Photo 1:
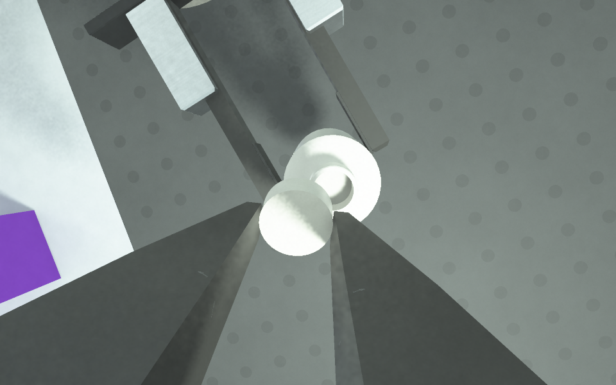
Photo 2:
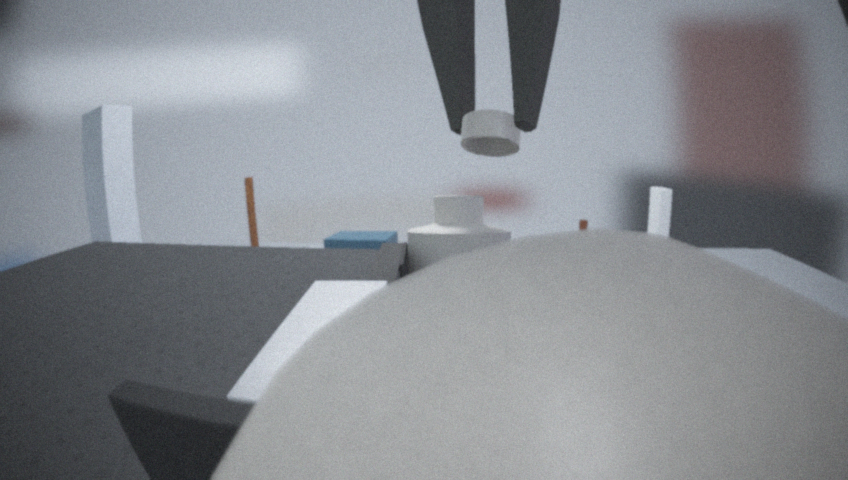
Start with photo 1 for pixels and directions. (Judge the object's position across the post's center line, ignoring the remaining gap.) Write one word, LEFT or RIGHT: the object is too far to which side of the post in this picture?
LEFT
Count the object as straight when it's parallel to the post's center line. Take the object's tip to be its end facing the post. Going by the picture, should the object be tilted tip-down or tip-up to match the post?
tip-down
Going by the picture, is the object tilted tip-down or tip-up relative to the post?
tip-up
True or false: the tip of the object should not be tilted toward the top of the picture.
True
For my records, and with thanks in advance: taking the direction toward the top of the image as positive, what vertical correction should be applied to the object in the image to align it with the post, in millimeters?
+2.8 mm
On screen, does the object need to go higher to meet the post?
Yes
